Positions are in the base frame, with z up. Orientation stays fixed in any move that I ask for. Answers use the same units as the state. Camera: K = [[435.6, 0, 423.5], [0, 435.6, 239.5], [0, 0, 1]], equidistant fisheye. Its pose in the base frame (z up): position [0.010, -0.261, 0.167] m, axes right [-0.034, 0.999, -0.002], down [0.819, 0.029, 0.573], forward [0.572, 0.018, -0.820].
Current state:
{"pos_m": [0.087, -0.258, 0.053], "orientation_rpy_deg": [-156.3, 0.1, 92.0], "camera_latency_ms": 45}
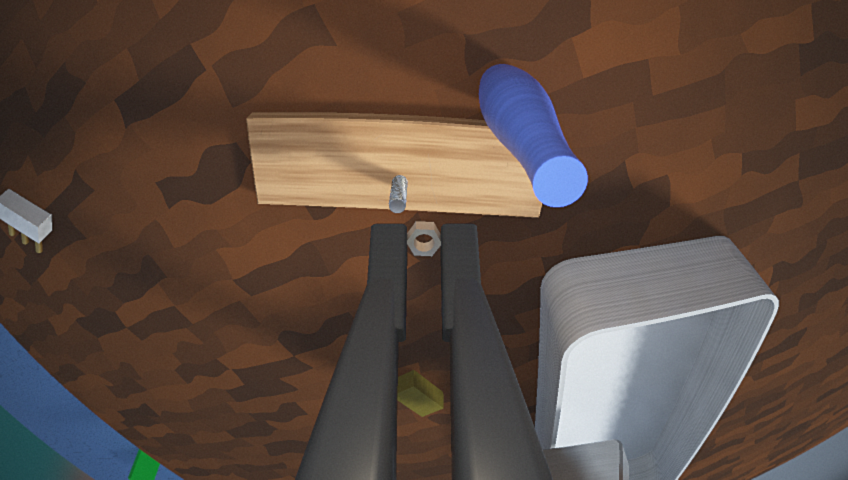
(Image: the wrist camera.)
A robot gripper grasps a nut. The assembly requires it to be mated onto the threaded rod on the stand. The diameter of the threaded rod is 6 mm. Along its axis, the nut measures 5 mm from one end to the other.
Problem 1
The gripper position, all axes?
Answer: [0.087, -0.258, 0.053]
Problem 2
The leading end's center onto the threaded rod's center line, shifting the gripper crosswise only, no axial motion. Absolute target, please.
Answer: [0.084, -0.267, 0.053]
